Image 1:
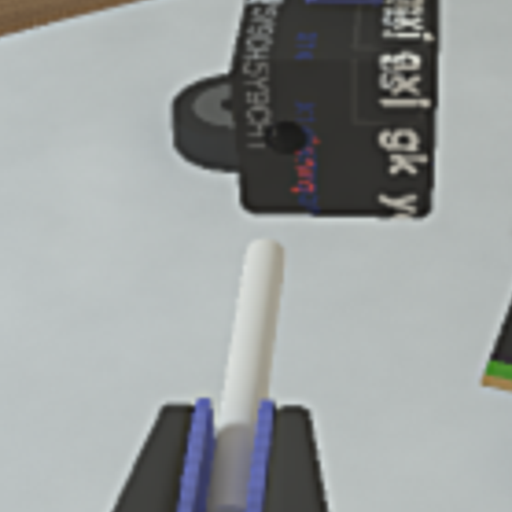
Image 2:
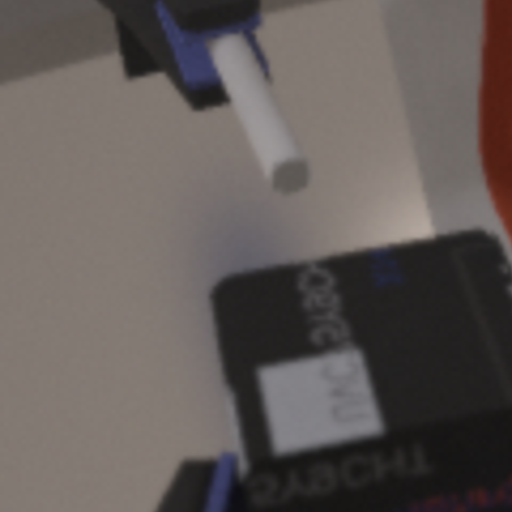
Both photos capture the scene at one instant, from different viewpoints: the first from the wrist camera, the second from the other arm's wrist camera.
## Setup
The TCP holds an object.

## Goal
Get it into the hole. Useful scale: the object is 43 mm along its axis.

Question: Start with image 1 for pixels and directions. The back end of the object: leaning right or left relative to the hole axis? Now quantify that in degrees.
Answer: 0°
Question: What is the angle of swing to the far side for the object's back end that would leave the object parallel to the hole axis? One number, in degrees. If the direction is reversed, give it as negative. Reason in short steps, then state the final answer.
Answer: If it were straight, the object would be seen about 43° from end-on
It's seen about 37° from end-on
Its back end leans 43 - 37 = 6° to the near side, so its tip points to the far side
Answer: 6
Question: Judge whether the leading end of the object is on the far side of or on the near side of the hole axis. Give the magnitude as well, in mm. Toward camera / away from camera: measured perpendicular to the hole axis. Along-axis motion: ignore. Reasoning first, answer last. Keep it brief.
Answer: Image 1: tip at [266, 252], hole at [285, 138]
Image 2: tip at [291, 176], hole at [354, 311]
Let g be the gap along the axis, d the offset away from image 1's camera, and s the offset to the right in image 1
s ≈ -0.2 mm
In image 1 it looks 13.9 mm out along the axis: 0.62 g + 0.79 d = 13.9
In image 2 it looks -2.5 mm across the axis (right is positive): 1.0 d + 0.04 s = -2.5
Solving: g = 25.6 mm, d = -2.5 mm
Answer: near side, 2.5 mm
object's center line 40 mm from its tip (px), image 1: [231, 498]
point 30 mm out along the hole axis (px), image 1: [262, 292]
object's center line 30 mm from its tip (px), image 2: [234, 59]
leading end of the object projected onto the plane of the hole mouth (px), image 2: [328, 318]
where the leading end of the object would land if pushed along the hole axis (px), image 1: [286, 123]
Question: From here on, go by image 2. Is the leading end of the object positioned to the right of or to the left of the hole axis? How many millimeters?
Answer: left, 2.5 mm
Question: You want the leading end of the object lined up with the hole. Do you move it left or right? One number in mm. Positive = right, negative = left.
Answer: 2.5
